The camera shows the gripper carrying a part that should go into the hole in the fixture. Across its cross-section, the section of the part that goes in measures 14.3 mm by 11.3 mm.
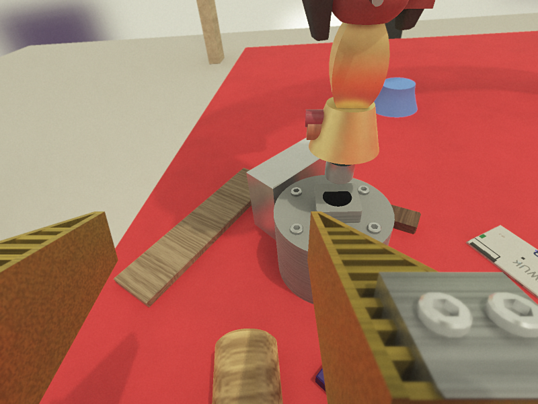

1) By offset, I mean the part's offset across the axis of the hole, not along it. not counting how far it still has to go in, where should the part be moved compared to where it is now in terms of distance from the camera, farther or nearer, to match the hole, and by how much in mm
nearer, 3 mm
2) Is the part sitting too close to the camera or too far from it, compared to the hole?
Too far
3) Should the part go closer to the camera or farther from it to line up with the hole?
Closer
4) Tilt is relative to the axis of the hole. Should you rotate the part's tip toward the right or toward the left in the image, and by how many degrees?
Toward the right, 3°
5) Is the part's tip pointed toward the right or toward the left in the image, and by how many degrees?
Toward the left, 3°
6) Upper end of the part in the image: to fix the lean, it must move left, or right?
left
